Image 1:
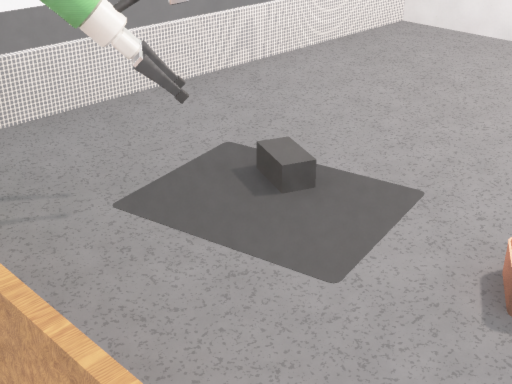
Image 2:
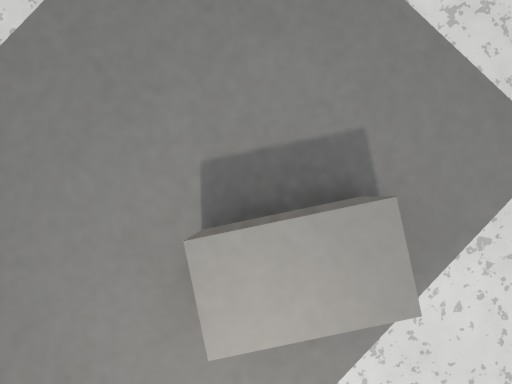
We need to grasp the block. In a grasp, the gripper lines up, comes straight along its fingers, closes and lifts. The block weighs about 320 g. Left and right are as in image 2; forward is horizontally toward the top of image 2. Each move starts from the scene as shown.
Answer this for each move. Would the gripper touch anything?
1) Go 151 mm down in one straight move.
No
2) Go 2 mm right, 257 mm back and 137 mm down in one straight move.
No
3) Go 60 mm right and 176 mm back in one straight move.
No
